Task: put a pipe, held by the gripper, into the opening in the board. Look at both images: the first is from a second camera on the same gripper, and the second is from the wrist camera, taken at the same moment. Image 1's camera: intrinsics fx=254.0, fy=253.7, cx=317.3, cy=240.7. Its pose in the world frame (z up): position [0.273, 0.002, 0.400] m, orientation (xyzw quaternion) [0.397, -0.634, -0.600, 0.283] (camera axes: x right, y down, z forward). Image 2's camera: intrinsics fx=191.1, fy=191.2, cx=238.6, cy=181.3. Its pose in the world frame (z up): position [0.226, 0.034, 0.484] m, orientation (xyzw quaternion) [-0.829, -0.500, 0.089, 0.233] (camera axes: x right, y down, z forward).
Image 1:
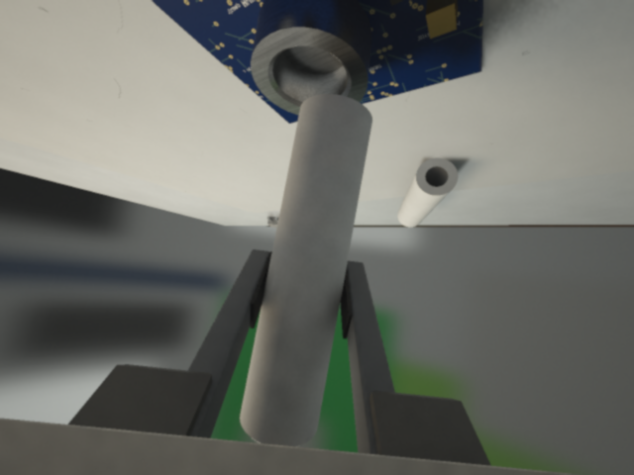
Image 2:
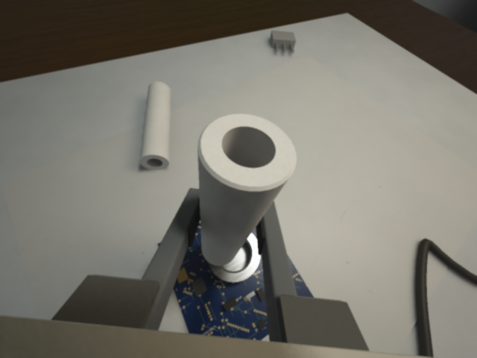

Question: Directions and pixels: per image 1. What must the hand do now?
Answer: Tilt the pipe's rear end 3.6° right and 4.1° towards the camera, pivoting on its leading end. Move the pipe 10.3 mm left and 0.9 mm towards the camera. Then guide it straight in.
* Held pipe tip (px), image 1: (336, 117)
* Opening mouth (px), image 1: (309, 82)
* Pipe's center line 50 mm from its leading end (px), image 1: (308, 263)
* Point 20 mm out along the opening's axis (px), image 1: (302, 138)
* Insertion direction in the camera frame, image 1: [0.12, -0.99, 0.12]
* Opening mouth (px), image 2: (233, 252)
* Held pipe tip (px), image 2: (219, 246)
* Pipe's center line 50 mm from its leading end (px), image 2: (227, 220)
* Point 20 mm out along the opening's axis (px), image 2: (235, 247)
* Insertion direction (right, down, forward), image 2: [-0.09, 0.48, 0.88]
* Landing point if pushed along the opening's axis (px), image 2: (220, 249)
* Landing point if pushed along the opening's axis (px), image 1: (339, 89)
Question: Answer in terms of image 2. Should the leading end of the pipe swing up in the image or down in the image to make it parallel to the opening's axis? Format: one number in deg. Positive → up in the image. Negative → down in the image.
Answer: 3.7
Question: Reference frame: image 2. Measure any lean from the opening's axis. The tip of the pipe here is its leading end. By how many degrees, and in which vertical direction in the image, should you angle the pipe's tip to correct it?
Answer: 3.7° up
